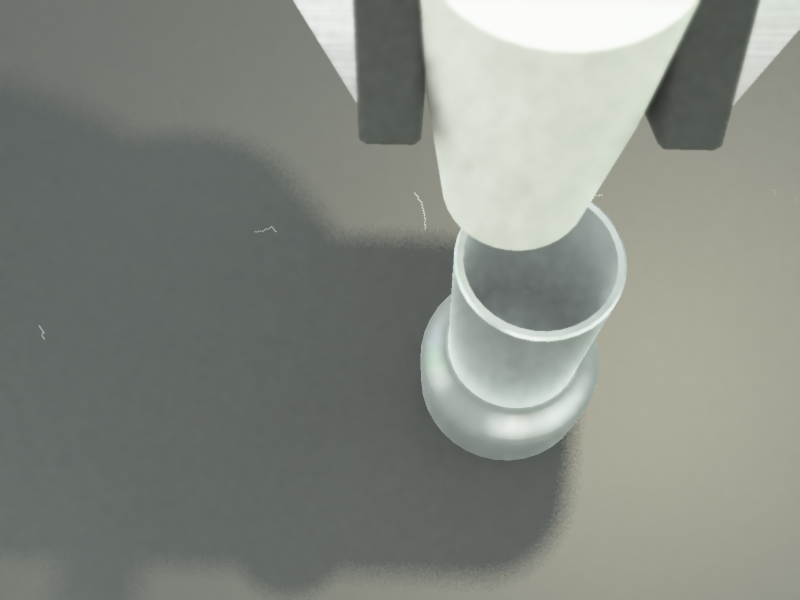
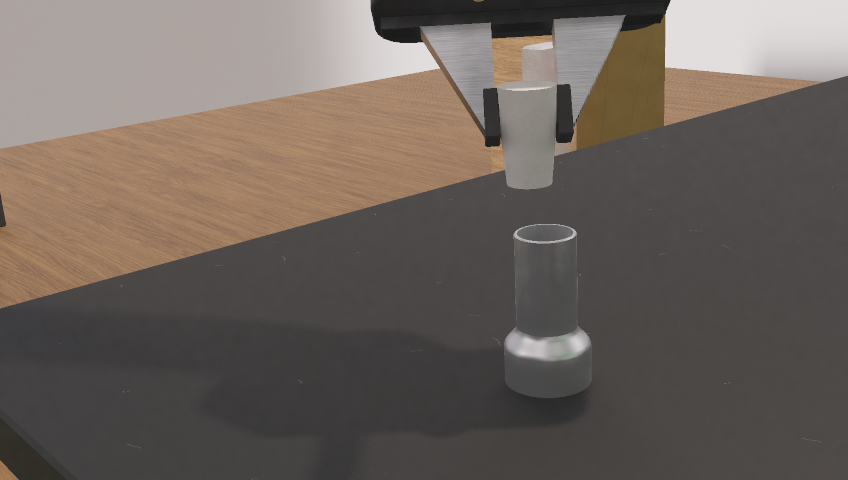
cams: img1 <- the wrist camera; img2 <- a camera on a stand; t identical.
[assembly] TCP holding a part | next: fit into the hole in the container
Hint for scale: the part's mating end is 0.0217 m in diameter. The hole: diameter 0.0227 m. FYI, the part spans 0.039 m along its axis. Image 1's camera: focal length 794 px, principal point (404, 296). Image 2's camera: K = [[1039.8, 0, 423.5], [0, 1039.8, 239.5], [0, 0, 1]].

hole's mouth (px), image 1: (540, 258)
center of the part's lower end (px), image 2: (529, 183)
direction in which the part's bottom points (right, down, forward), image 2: [0.06, 0.95, 0.30]
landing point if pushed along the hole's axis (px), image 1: (501, 254)
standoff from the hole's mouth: 20.9 mm
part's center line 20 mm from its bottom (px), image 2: (528, 134)
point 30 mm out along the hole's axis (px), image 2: (543, 160)

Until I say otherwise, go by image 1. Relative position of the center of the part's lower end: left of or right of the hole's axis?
left

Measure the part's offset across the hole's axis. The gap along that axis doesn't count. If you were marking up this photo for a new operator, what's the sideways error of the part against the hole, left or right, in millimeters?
Left, 5.7 mm
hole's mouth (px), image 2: (545, 232)
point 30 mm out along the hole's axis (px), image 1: (574, 147)
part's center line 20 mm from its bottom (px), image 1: (535, 84)
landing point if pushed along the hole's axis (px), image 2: (530, 233)
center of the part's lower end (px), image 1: (515, 184)
